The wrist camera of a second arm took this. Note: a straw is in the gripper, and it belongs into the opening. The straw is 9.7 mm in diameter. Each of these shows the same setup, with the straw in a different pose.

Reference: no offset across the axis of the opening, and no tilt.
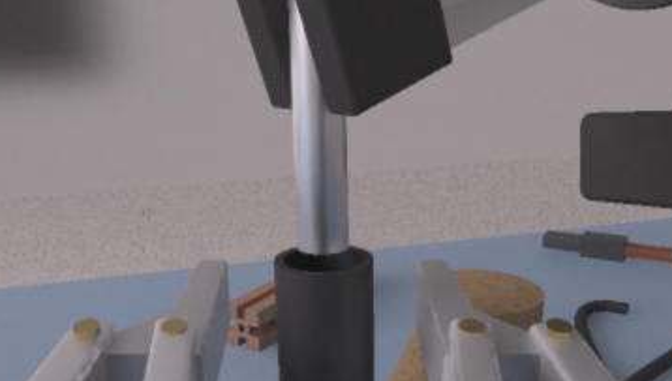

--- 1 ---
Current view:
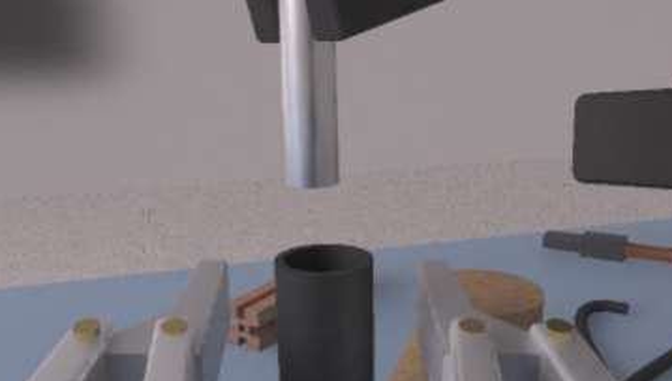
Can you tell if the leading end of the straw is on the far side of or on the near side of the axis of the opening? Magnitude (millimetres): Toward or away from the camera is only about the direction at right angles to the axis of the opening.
Near side, 1 mm
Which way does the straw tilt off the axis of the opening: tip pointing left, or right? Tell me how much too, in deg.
0 deg
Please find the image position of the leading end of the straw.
(312, 182)
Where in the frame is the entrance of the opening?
(323, 258)
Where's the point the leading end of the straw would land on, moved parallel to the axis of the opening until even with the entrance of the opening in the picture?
(314, 260)
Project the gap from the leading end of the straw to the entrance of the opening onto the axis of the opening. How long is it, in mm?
15 mm

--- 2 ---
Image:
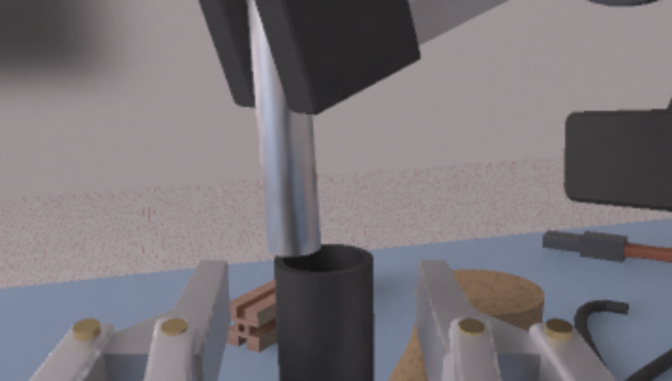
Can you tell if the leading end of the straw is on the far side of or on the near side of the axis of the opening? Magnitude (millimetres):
Near side, 4 mm
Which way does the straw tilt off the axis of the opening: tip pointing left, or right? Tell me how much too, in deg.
Right, 2 deg
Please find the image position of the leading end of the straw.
(294, 247)
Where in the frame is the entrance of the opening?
(323, 258)
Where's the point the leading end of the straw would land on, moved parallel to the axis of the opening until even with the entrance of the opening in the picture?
(295, 266)
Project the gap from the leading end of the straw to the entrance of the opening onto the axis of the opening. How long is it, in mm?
4 mm

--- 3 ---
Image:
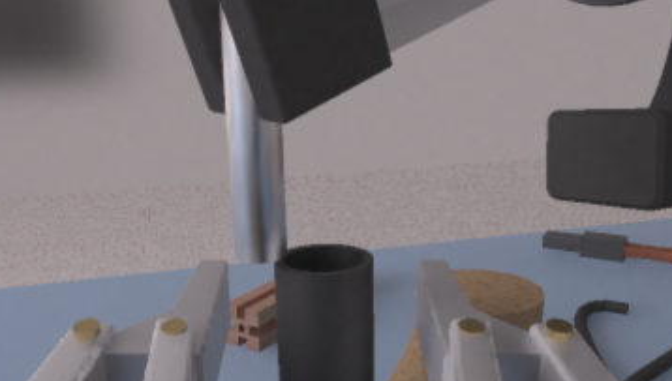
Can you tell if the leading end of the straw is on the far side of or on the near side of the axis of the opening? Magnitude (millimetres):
Near side, 3 mm
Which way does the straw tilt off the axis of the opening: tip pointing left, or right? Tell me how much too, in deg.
0 deg
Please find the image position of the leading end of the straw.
(261, 254)
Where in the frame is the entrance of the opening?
(323, 258)
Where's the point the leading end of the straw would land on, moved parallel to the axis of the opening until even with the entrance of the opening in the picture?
(261, 265)
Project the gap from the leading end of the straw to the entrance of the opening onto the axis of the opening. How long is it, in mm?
2 mm

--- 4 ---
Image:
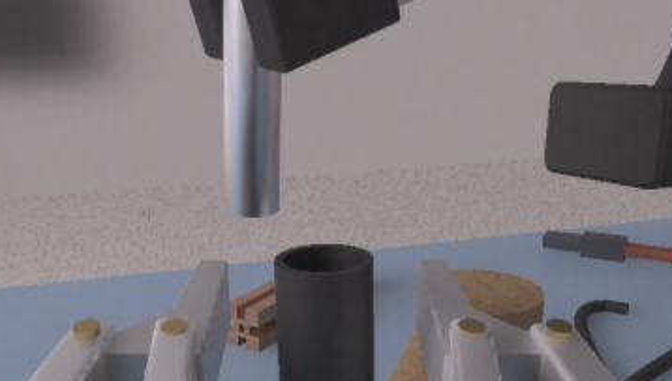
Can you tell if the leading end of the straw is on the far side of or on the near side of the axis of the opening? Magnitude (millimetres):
Near side, 5 mm
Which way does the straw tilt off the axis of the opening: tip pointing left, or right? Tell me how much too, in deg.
Left, 3 deg
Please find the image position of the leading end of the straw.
(251, 208)
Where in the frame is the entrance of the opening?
(323, 258)
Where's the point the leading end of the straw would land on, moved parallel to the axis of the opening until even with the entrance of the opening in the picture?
(254, 269)
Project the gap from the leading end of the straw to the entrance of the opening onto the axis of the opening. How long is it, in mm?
11 mm

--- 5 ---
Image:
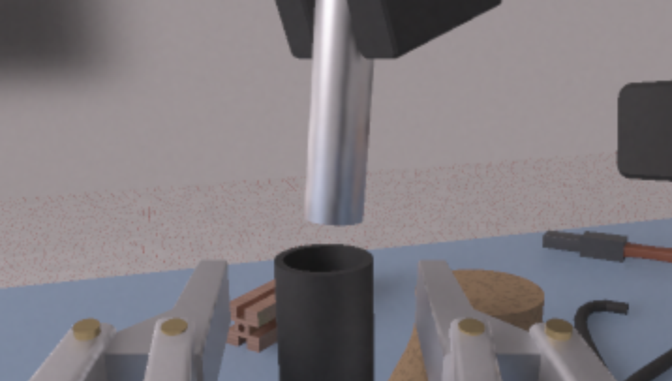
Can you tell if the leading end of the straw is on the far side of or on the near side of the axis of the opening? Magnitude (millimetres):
Near side, 14 mm
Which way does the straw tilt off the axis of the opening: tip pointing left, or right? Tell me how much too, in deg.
Left, 5 deg
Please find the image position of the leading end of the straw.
(333, 218)
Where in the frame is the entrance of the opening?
(323, 258)
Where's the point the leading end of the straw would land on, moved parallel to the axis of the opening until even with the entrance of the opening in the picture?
(335, 285)
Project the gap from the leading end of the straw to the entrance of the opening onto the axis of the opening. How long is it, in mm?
12 mm

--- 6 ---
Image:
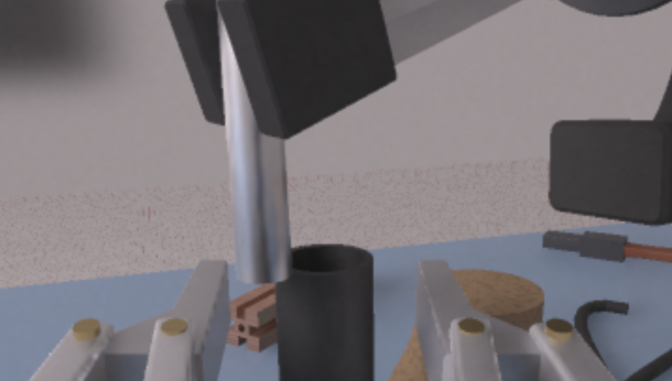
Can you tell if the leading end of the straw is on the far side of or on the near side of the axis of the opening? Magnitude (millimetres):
Near side, 9 mm
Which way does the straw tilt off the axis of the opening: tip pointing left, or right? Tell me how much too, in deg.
Right, 1 deg
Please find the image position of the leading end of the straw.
(264, 275)
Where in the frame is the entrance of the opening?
(323, 258)
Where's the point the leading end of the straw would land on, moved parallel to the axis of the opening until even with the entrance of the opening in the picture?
(264, 276)
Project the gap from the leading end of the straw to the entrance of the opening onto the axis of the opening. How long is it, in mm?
0 mm

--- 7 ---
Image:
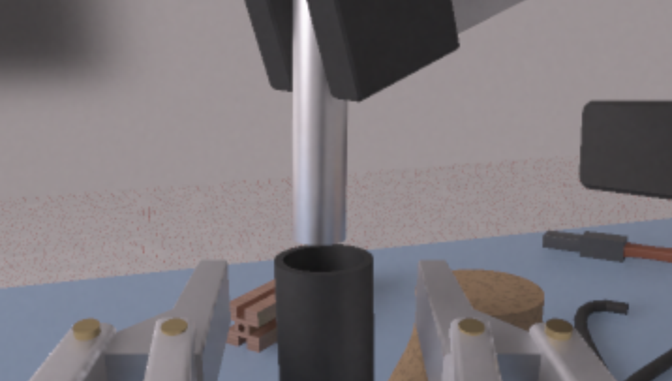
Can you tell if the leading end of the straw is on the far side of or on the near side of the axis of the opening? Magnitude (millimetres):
Near side, 4 mm
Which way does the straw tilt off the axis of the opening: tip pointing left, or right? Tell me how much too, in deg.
Left, 2 deg
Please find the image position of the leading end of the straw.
(318, 238)
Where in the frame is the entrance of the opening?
(323, 258)
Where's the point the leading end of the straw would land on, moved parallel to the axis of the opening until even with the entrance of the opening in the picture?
(319, 265)
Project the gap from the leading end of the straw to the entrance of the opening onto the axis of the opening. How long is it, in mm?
5 mm
